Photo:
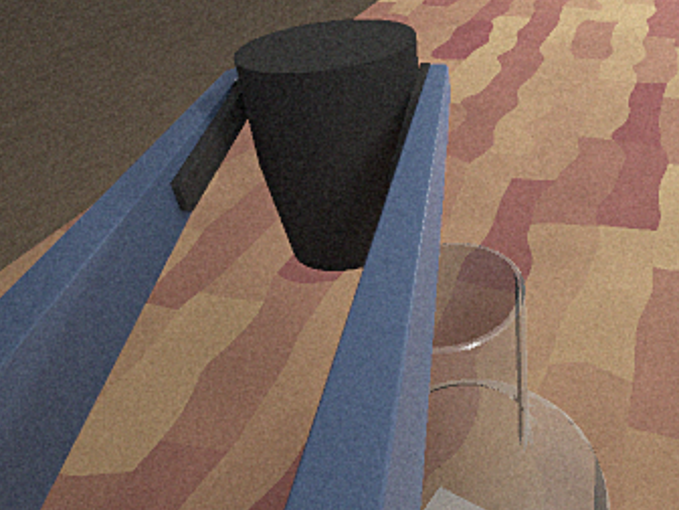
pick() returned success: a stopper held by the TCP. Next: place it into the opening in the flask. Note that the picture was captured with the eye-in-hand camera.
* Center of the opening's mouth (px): (446, 291)
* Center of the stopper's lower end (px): (355, 235)
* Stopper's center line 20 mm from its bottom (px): (342, 147)
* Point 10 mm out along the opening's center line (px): (443, 253)
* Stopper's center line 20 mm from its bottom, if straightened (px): (345, 150)
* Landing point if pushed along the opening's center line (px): (364, 303)

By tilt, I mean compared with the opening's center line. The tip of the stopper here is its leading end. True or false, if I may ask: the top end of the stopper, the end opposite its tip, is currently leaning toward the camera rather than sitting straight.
False

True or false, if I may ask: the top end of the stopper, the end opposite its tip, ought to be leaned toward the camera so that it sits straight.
True

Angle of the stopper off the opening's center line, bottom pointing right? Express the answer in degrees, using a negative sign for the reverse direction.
1
